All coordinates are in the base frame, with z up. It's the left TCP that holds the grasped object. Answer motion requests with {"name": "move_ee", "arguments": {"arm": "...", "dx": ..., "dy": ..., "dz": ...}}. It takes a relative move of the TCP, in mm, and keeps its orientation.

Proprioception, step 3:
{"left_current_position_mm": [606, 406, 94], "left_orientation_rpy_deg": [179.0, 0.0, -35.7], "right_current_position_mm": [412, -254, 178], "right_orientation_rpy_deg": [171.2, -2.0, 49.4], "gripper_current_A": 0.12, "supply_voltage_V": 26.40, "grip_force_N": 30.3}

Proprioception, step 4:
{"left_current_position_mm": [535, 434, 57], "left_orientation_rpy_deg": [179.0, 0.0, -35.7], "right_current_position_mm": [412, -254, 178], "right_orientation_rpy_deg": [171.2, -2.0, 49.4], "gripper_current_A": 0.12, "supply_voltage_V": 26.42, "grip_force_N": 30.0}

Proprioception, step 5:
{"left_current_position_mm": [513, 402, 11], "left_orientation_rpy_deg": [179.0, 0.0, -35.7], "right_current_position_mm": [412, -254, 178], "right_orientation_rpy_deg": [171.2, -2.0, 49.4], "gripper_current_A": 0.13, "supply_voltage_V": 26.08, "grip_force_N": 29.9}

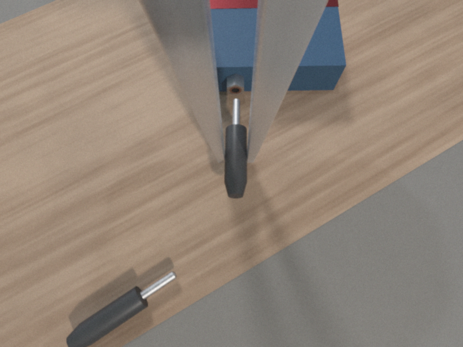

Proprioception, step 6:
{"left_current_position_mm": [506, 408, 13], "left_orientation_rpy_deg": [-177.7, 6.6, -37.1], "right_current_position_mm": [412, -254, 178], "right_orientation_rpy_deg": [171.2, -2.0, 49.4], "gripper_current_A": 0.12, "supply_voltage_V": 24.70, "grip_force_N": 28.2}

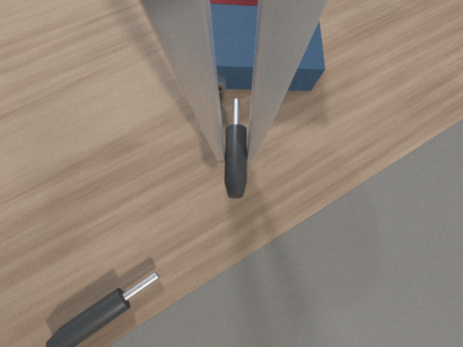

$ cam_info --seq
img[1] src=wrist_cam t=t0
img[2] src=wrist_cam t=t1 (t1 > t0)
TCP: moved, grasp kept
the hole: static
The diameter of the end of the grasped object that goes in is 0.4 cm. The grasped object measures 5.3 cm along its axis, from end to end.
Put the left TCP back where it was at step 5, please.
{"name": "move_ee", "arguments": {"arm": "left", "dx": 7, "dy": -6, "dz": -2}}
